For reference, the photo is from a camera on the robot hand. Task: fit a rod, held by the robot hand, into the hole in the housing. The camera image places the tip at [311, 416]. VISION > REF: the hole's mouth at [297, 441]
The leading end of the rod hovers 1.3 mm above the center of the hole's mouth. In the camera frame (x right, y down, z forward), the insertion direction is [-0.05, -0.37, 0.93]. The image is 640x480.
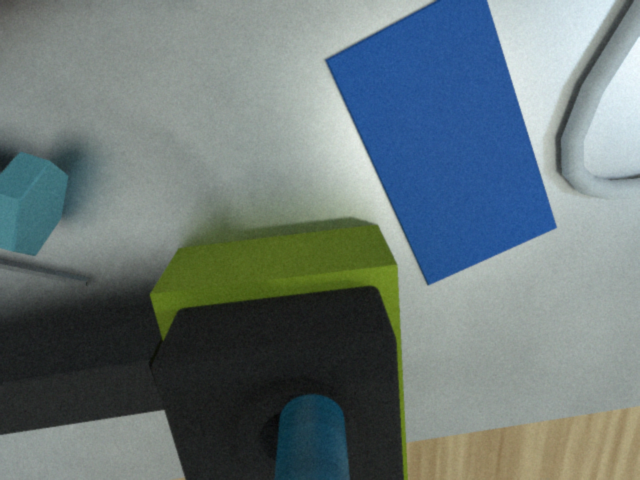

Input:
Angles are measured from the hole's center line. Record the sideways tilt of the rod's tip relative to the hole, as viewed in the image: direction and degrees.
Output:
Right, 2°
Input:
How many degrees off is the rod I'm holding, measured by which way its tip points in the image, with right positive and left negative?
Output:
2°
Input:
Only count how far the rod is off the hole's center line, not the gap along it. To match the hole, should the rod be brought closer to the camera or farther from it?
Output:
Farther
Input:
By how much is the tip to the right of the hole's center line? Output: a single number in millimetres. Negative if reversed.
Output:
+3.5
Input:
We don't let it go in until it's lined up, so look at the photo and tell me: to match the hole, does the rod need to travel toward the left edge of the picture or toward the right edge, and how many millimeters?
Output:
Toward the left edge, 3.5 mm
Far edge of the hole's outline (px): [298, 469]
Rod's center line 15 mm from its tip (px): [312, 470]
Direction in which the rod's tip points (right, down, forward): [-0.02, -0.36, 0.93]
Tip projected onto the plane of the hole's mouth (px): [311, 412]
